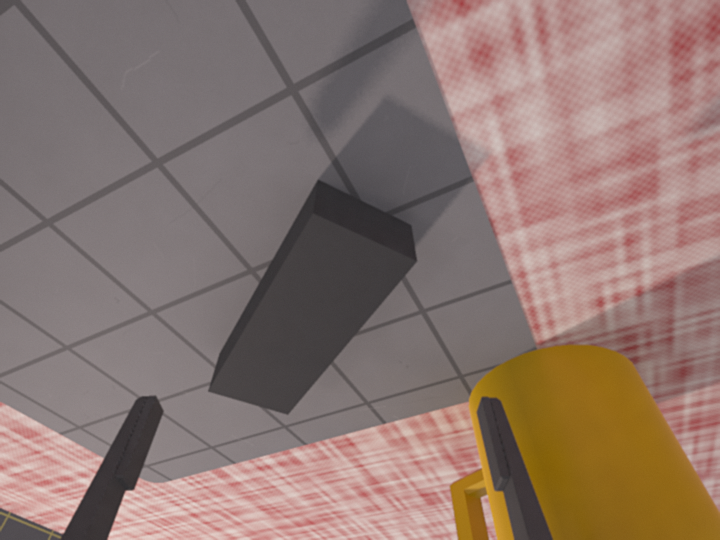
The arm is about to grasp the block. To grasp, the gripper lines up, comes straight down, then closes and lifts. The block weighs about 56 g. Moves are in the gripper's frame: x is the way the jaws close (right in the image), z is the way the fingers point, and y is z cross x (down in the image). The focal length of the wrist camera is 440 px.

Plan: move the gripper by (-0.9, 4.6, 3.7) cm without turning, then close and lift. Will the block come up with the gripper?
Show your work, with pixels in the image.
Open fingertips: (201, 387) and (419, 388)
Their height above the table: 1.1 cm
Way in: clear.
The fingers overlap it by 0.8 cm from their tips.
They meet a corner or a slope.
That's too steep for friction to hold.
Answer: No

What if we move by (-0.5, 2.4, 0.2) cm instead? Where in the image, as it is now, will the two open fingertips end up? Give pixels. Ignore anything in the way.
(169, 438) and (449, 439)

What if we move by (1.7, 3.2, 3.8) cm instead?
(258, 365) and (486, 366)
